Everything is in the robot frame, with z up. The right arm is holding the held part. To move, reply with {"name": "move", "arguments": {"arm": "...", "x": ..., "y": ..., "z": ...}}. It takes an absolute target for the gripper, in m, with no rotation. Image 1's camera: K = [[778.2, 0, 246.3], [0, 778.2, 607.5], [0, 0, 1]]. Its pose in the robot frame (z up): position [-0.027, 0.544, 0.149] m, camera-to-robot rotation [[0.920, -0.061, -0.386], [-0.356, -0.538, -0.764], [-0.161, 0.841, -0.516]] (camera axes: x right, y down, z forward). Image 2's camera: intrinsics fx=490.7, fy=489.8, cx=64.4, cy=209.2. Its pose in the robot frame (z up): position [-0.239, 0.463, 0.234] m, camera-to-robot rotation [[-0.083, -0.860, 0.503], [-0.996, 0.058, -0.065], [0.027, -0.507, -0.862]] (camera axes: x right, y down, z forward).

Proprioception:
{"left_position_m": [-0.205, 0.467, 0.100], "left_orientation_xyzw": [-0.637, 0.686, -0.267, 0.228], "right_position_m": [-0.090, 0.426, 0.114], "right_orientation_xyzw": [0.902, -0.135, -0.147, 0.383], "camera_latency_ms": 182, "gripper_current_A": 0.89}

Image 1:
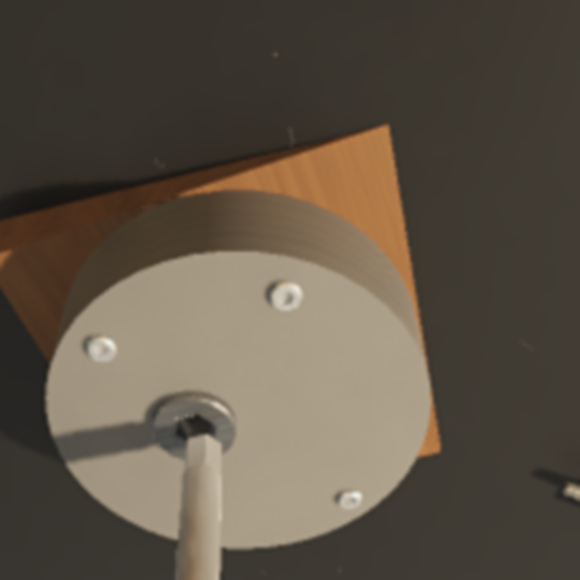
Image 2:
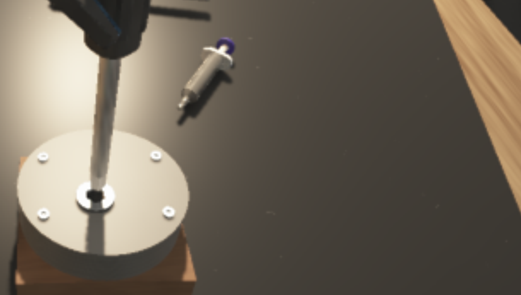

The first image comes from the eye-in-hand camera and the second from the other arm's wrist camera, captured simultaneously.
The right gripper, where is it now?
[-0.090, 0.426, 0.114]
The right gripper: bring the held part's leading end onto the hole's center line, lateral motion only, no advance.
{"name": "move", "arguments": {"arm": "right", "x": -0.092, "y": 0.427, "z": 0.114}}
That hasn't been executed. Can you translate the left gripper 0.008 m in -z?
{"name": "move", "arguments": {"arm": "left", "x": -0.205, "y": 0.467, "z": 0.092}}
